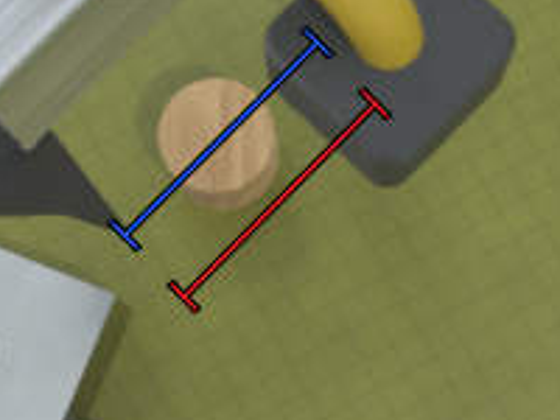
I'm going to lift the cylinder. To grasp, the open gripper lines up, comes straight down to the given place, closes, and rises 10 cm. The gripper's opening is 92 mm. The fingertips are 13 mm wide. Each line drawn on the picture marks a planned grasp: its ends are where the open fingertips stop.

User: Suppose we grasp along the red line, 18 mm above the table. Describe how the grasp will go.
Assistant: The fingers miss it, and close on air.
